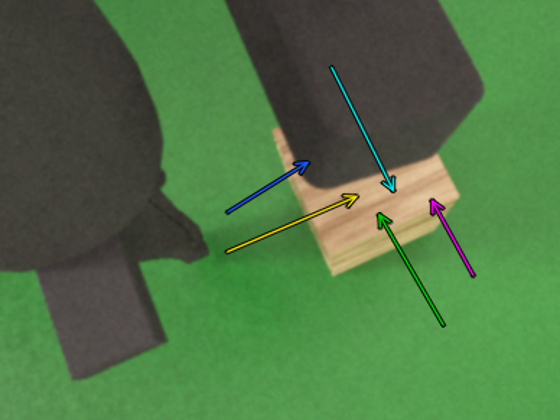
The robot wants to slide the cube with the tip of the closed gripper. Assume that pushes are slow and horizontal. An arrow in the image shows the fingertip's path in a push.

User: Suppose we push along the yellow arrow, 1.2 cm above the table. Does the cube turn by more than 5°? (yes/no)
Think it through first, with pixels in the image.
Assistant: The push goes from (226, 252) to (356, 196).
In the image, it goes mostly right.
The center of mass is at (362, 185). Projected to the push's height, it's at (361, 194).
The push's line passes through the center of mass.
Pushing right, through the center of mass, slides it with almost no turn.
Answer: no
